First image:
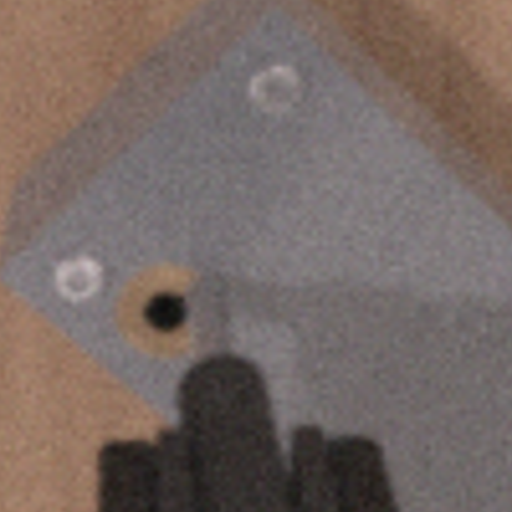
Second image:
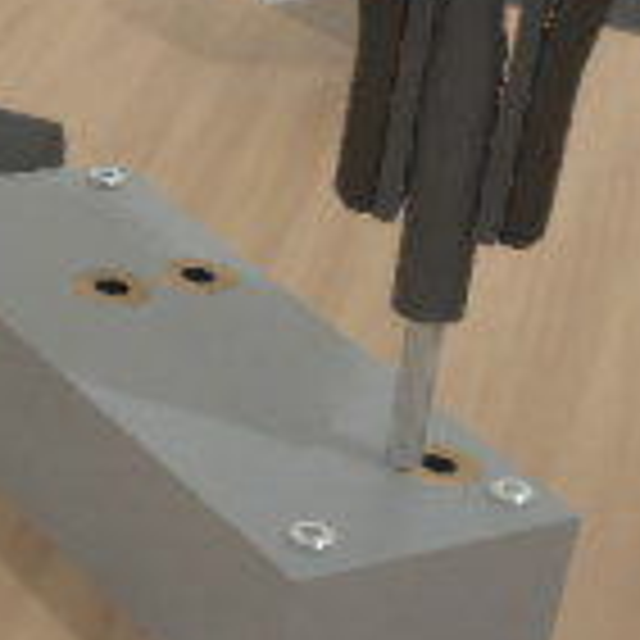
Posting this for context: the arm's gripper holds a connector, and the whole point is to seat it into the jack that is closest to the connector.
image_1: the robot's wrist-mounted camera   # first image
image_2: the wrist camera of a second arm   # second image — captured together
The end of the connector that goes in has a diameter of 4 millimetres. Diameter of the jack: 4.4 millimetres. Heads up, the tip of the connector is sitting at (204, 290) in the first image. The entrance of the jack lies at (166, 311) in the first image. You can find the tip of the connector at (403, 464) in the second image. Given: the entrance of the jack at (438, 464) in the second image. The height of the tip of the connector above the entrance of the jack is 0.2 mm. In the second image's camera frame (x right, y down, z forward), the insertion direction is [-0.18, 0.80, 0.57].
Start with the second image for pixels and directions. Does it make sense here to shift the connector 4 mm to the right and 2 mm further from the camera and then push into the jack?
No. Swing the connector's tail end 2.0° to the right, pivoting on its tip. Then make that move, and slide it straight in.
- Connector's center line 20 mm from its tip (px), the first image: (224, 408)
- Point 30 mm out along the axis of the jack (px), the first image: (176, 507)
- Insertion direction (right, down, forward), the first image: [-0.05, -0.26, 0.97]
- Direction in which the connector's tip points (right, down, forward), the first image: [-0.08, -0.26, 0.96]
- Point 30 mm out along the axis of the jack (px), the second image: (493, 201)
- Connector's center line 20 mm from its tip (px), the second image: (430, 290)
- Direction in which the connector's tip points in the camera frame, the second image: [-0.14, 0.81, 0.57]
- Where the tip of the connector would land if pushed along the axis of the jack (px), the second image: (402, 466)
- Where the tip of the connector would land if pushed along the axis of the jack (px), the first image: (204, 289)
